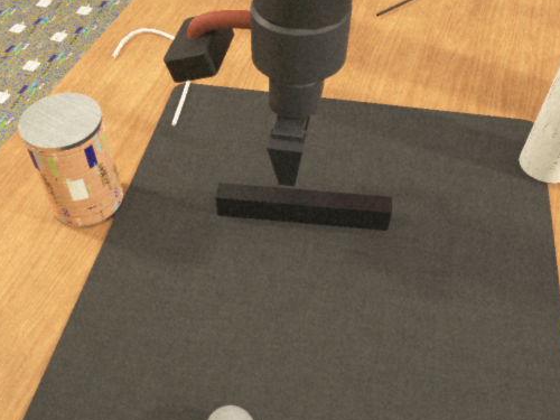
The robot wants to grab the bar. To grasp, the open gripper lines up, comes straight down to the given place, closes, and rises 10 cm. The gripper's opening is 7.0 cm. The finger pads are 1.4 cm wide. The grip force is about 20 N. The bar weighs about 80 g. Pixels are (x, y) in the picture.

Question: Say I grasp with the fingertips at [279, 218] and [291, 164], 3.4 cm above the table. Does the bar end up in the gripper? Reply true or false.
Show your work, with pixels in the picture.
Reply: Way in: clear.
Between the pads: nothing. They close 0.7 cm short of it.
Answer: false
